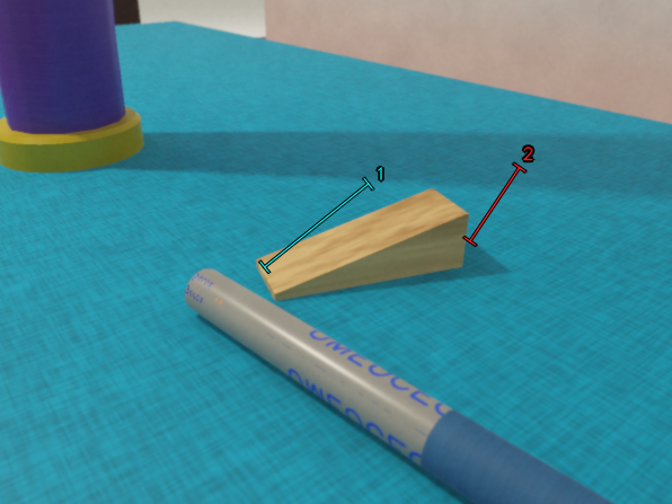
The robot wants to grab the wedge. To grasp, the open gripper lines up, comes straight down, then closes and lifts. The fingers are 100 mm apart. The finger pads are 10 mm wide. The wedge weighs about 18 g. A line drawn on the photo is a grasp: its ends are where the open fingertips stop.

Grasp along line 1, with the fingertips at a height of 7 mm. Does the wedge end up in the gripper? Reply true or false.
false
